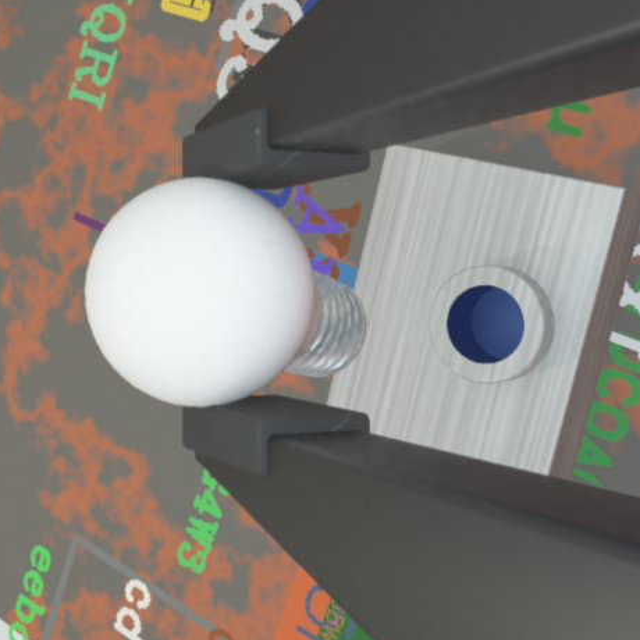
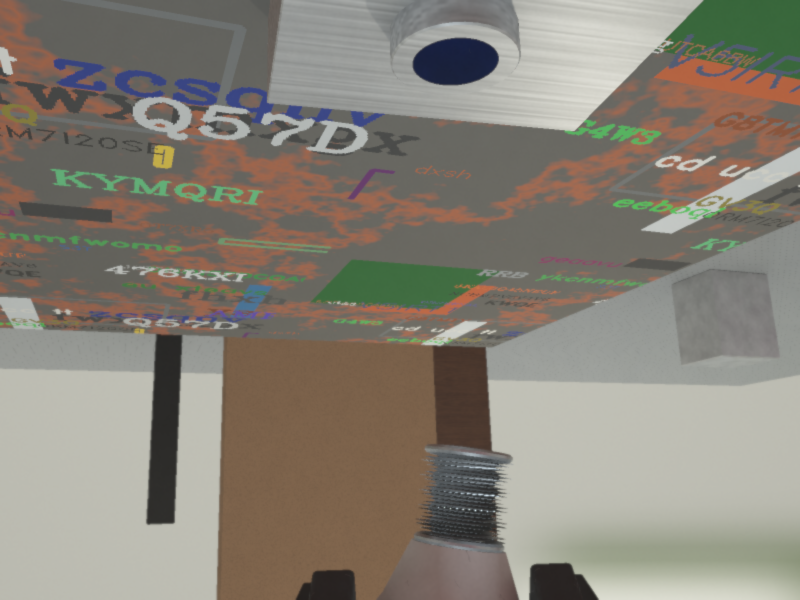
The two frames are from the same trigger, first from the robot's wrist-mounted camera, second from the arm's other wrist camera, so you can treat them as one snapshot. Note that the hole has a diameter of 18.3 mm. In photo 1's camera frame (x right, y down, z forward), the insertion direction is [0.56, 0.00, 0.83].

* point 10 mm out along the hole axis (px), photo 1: (469, 325)
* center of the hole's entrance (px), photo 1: (484, 324)
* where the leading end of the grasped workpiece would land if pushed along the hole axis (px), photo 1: (484, 318)
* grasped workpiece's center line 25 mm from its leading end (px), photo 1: (243, 304)
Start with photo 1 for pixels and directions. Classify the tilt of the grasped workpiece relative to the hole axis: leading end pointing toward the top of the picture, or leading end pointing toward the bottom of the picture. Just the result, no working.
down
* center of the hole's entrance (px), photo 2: (455, 62)
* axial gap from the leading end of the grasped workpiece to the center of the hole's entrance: 80.2 mm
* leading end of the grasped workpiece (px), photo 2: (468, 449)
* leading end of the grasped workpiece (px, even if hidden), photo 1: (323, 327)
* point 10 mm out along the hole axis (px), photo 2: (457, 105)
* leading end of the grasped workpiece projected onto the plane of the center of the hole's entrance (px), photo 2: (448, 63)
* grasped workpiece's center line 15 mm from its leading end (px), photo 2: (459, 534)
